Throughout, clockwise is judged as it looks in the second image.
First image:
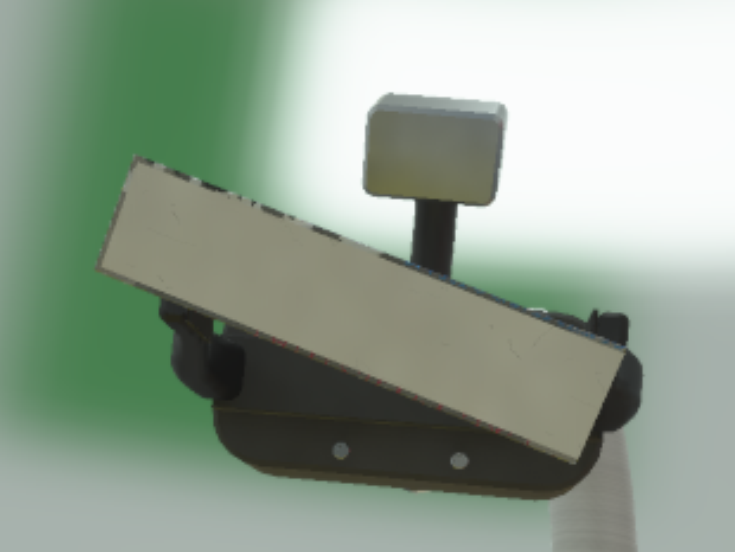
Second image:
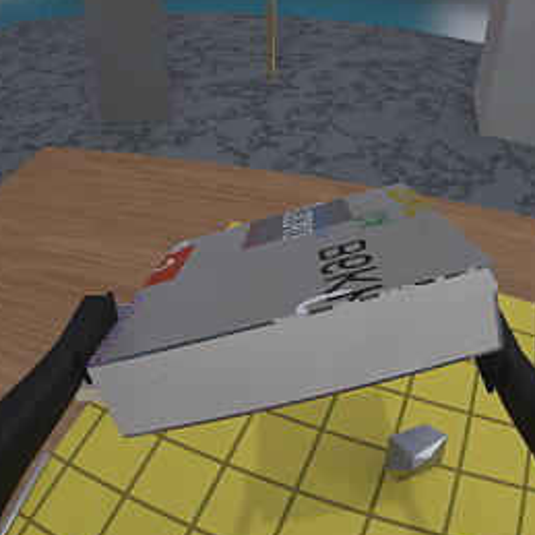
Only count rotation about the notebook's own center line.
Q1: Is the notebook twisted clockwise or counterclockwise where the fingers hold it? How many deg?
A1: 17 degrees counterclockwise

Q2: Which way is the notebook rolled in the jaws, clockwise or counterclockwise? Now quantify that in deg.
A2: 17 degrees counterclockwise
